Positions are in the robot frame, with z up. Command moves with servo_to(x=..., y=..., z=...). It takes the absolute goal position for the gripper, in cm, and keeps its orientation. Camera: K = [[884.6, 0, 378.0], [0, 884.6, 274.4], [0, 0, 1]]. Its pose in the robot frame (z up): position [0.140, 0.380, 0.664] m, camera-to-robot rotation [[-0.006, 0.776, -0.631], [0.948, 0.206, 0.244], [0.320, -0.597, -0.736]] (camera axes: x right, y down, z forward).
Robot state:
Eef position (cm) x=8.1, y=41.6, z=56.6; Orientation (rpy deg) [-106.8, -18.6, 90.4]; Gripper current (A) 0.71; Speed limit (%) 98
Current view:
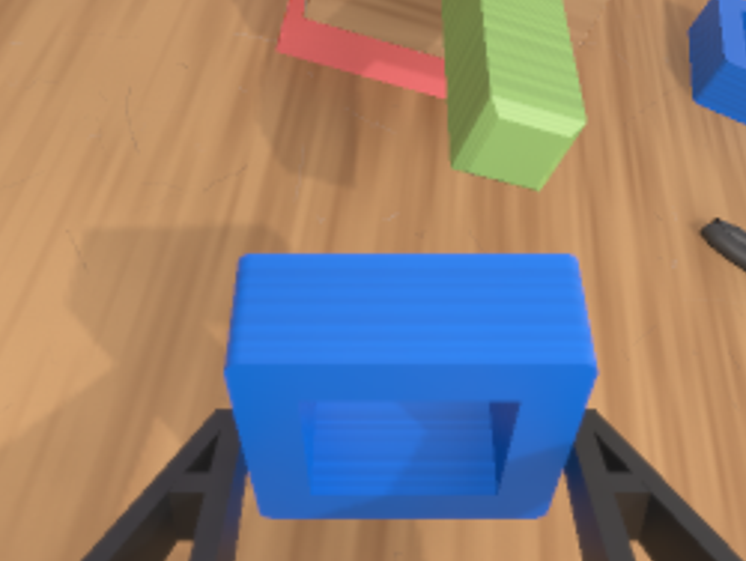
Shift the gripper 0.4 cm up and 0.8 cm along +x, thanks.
servo_to(x=8.9, y=41.6, z=57.0)
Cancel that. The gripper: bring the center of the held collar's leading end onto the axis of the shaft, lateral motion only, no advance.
servo_to(x=8.1, y=42.9, z=58.0)
